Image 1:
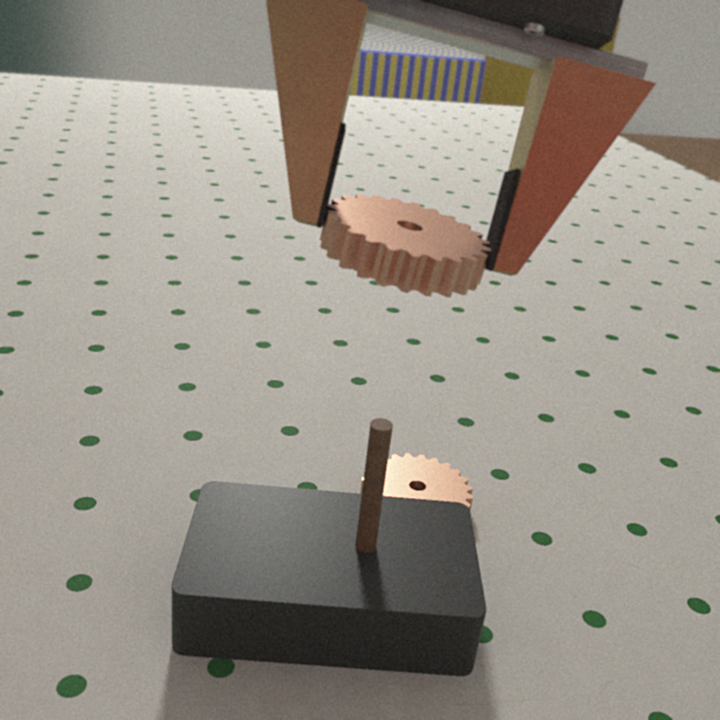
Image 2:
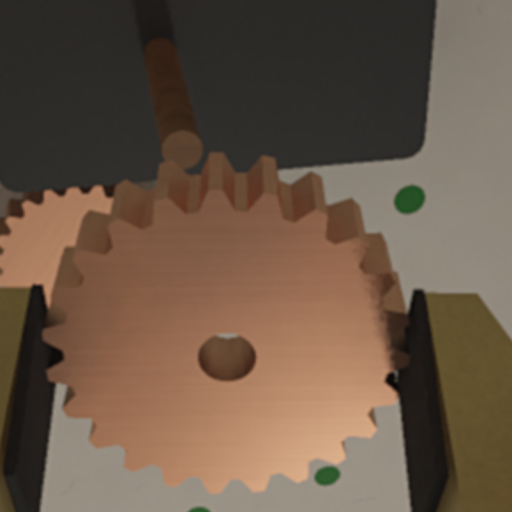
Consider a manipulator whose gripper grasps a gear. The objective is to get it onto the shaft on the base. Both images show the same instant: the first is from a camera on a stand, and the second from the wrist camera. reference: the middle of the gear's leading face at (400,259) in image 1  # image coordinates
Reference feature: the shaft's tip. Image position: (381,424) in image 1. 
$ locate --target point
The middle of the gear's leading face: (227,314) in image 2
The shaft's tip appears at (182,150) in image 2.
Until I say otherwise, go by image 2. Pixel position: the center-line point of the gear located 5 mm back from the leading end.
(227,336)
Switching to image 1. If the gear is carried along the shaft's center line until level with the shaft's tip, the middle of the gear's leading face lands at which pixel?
(378,425)
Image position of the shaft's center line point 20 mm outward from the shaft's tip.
(389,365)
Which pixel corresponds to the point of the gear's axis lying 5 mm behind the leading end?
(405,242)
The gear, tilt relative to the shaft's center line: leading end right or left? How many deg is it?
Left, 7.8 degrees
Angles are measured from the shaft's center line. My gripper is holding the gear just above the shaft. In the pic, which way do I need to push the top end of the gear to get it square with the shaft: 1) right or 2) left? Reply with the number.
2
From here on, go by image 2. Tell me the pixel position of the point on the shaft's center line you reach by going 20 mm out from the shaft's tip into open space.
(194,204)
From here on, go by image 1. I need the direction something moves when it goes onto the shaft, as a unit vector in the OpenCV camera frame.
[-0.11, 0.88, 0.46]
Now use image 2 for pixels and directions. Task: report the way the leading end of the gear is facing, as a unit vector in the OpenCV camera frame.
[-0.01, -0.61, 0.79]
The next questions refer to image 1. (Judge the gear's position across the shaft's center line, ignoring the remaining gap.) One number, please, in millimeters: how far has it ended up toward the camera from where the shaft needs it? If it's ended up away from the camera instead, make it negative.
+1 mm
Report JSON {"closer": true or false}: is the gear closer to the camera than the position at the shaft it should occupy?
{"closer": true}
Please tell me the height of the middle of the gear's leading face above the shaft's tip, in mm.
52 mm
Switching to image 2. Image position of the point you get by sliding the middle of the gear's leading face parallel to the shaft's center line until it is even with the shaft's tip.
(187,146)
